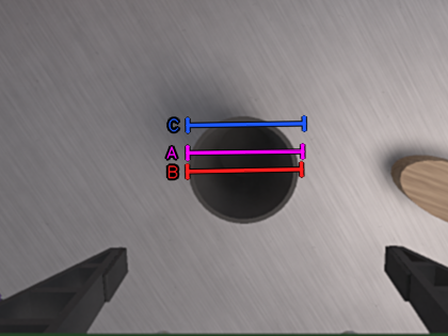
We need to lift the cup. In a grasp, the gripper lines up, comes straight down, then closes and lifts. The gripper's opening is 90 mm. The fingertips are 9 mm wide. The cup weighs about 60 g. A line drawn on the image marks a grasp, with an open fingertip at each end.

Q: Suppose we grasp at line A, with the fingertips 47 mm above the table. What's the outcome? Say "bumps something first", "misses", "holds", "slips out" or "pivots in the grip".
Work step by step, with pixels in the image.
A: Open fingertips: (187, 152) and (302, 151)
Way in: clear.
The fingers overlap it by 35 mm from their tips.
Width at the pads: 73 mm
Once gripped, the pads press on it head-on.
Weight: about 60 g
Center of mass: (244, 158), 8 mm horizontally from the middle of where it's gripped
The pads can hold that.
Answer: holds
